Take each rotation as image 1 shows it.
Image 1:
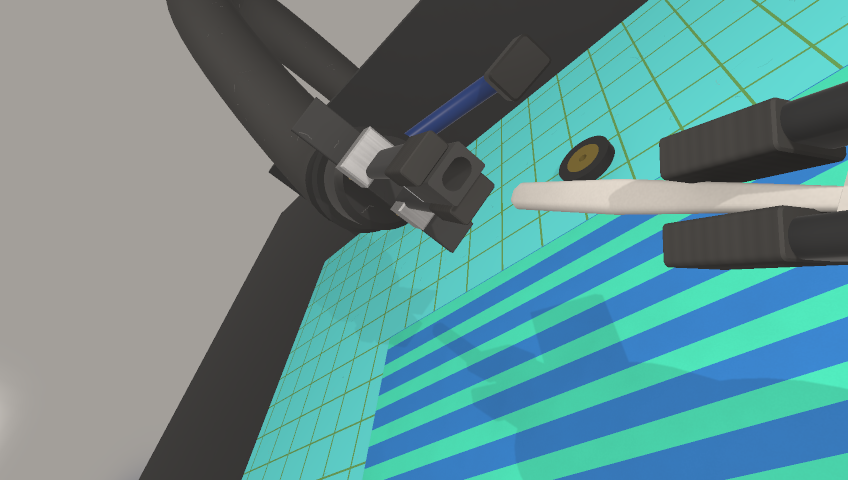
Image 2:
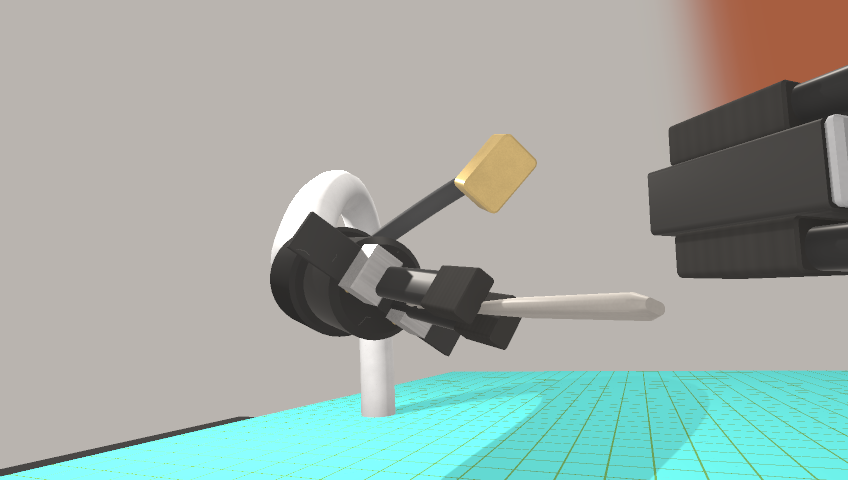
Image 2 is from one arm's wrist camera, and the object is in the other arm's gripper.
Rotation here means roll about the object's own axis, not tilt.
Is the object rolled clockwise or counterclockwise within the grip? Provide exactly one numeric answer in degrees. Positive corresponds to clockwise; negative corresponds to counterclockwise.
12
